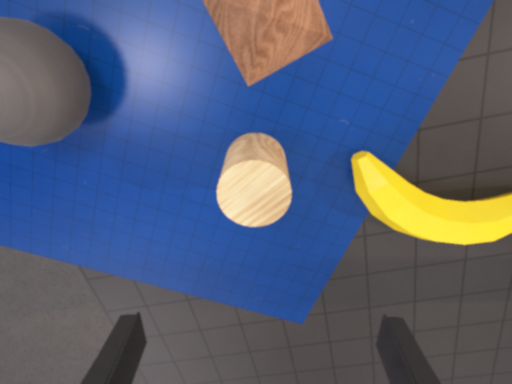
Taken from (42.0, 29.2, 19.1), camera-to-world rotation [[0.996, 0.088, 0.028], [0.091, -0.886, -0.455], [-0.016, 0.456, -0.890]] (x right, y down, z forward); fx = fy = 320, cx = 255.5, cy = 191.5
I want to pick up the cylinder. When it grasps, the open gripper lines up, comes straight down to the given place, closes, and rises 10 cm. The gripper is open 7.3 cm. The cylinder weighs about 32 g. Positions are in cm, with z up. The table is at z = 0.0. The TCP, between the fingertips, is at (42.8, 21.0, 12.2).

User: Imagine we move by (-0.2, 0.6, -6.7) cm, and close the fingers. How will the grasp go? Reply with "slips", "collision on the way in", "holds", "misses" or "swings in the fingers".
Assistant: misses

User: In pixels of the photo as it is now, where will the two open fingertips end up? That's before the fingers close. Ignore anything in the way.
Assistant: (182, 205) and (332, 206)

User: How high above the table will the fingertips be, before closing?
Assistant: 5.6 cm
